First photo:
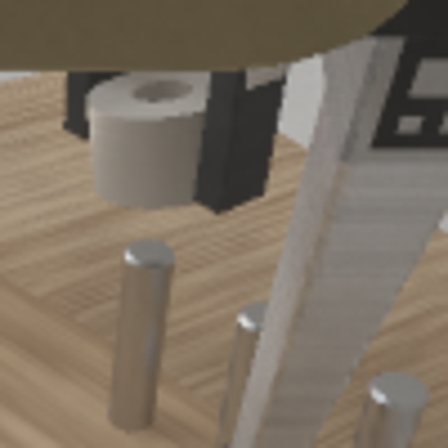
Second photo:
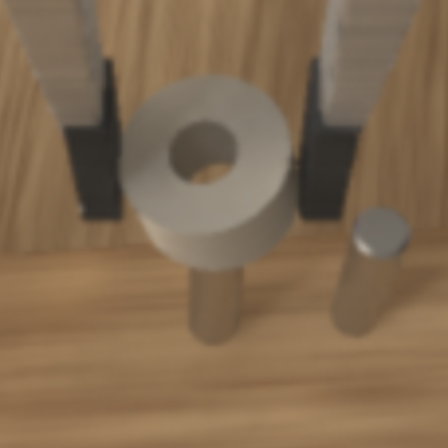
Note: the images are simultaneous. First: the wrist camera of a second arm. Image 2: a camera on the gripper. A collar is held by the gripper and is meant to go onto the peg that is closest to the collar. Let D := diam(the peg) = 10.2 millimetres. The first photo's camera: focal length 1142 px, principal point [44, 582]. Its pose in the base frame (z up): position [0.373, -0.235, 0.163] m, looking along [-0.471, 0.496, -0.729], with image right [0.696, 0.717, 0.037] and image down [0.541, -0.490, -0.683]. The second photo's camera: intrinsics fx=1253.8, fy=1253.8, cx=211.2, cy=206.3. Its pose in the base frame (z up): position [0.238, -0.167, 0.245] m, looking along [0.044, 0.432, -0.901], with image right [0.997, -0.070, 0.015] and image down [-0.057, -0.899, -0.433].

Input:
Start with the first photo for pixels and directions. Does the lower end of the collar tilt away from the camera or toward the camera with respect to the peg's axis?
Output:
Toward
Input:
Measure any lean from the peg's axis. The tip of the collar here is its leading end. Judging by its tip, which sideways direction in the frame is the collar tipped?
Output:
Right
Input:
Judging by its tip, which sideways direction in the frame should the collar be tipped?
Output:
Left
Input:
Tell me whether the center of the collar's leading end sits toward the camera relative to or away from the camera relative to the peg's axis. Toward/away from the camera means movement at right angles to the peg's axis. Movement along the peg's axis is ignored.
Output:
Away
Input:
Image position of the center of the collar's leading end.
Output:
[165, 180]
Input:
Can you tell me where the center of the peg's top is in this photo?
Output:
[150, 250]
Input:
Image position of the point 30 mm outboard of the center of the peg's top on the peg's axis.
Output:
[168, 98]
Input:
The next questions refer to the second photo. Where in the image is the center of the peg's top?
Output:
[217, 239]
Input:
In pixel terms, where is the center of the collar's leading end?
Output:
[219, 194]
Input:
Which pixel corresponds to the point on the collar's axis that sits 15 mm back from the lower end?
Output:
[204, 155]
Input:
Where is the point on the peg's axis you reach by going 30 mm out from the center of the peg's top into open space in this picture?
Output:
[221, 159]
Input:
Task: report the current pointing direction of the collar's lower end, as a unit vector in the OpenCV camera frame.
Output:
[0.16, 0.39, 0.91]
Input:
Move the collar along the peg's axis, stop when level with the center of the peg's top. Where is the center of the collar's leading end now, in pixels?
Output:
[218, 229]
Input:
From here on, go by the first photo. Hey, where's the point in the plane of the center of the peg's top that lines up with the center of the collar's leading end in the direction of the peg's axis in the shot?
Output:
[157, 247]
